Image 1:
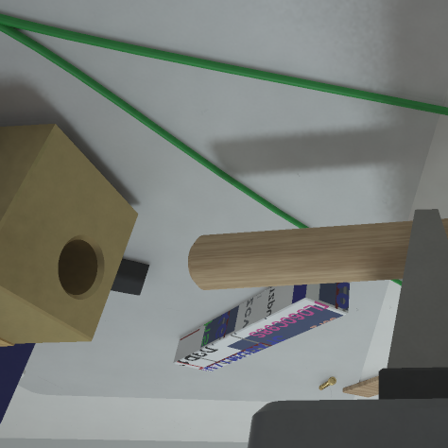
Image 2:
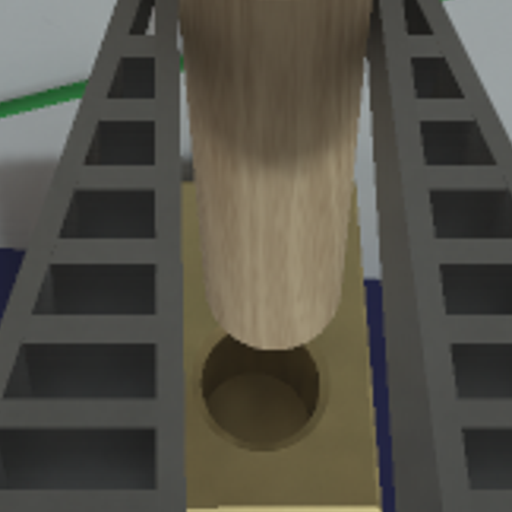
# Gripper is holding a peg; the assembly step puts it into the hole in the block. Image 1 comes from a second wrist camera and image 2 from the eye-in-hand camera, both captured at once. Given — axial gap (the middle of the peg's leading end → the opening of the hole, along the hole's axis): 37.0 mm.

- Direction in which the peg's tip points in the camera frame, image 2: [0.06, 0.56, 0.83]
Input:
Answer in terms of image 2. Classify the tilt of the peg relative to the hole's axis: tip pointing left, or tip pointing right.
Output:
Right
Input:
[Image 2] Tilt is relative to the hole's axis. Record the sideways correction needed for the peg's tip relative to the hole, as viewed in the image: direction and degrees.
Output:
Left, 2°
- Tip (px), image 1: (198, 262)
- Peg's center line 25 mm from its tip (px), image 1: (278, 257)
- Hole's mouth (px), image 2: (260, 380)
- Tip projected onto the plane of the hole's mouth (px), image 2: (261, 380)
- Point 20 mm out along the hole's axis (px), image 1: (145, 264)
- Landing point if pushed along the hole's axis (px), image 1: (83, 267)
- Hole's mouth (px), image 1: (82, 266)
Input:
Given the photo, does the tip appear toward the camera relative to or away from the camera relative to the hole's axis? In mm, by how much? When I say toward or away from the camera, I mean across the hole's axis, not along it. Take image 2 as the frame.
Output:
0.0 mm
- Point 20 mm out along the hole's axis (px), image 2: (266, 334)
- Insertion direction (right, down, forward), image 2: [0.02, 0.56, 0.83]
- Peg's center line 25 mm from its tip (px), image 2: (273, 207)
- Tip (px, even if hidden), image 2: (272, 288)
